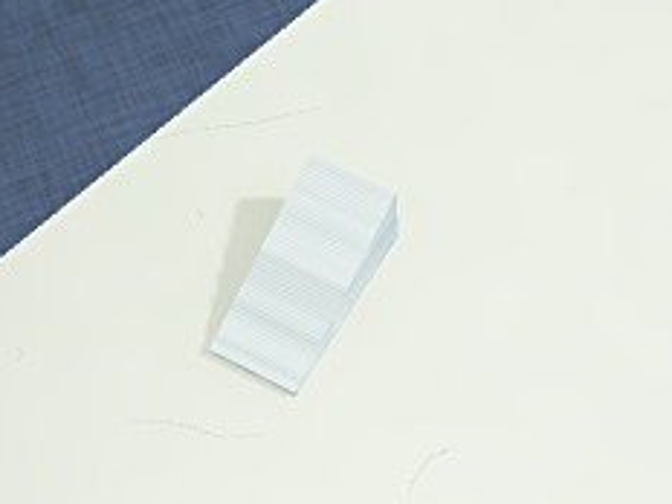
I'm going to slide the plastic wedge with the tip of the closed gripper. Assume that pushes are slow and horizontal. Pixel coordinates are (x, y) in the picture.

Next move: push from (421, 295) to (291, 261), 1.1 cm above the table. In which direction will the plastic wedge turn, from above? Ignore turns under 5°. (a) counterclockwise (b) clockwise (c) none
b

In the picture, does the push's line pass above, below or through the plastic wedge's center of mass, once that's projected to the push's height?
Below it

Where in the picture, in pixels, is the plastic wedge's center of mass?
(317, 259)

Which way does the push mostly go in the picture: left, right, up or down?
left
